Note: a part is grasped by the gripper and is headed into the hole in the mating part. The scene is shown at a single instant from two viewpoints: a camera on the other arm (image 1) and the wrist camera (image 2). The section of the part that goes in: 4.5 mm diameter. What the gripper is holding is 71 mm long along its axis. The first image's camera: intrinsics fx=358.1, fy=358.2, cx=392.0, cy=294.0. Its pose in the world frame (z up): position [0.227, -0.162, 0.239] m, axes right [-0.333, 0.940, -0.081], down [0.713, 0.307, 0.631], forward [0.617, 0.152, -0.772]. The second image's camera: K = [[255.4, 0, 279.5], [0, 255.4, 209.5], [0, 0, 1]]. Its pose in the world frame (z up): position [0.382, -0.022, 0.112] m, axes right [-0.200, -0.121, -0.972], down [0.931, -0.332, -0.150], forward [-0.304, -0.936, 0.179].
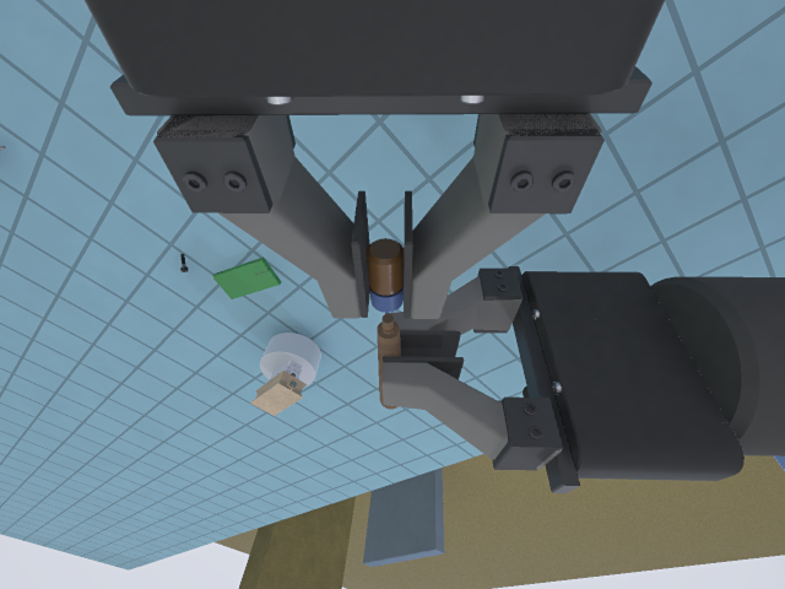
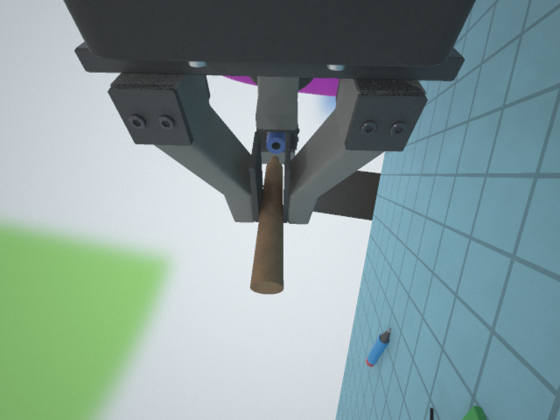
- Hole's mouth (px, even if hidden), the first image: (387, 299)
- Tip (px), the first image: (387, 318)
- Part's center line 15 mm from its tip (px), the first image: (388, 340)
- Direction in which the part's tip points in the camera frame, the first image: [-0.01, -0.63, -0.77]
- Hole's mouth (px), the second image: (276, 145)
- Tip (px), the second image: (275, 158)
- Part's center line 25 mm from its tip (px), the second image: (272, 193)
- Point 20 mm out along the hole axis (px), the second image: (274, 170)
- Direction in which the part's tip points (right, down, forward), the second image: [0.03, -0.78, 0.62]
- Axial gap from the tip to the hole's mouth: 11.0 mm
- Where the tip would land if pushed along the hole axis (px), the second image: (275, 145)
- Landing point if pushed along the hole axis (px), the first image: (387, 299)
